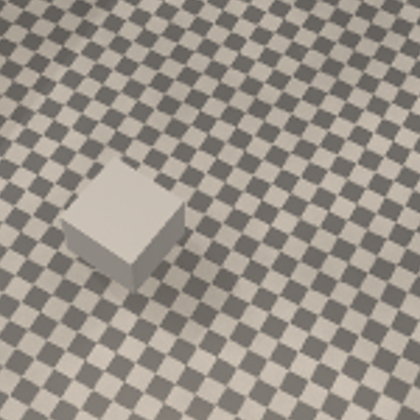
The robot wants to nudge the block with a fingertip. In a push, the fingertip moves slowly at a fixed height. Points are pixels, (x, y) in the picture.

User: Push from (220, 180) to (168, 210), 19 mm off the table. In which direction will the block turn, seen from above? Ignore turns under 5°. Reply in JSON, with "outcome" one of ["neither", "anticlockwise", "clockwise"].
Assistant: {"outcome": "clockwise"}
